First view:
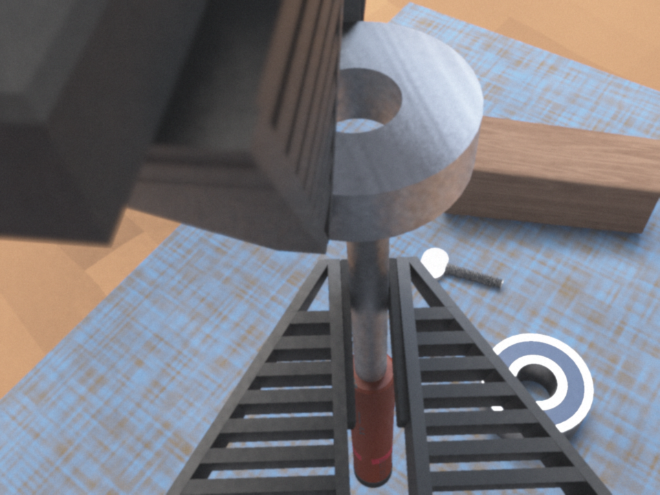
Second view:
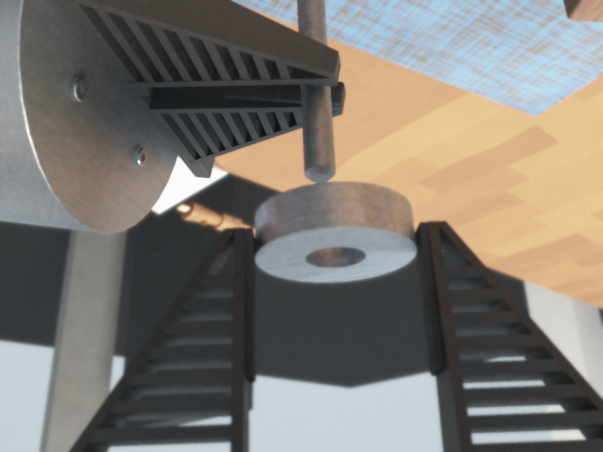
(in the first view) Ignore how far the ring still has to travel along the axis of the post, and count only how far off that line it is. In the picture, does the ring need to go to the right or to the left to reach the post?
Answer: It needs to go to the right.

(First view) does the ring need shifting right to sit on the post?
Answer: yes

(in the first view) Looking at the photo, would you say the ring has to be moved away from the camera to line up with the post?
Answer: No

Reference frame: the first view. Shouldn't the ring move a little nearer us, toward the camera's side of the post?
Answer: Yes

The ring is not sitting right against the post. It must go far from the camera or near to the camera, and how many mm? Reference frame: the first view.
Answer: Near to the camera, by 2.4 mm.
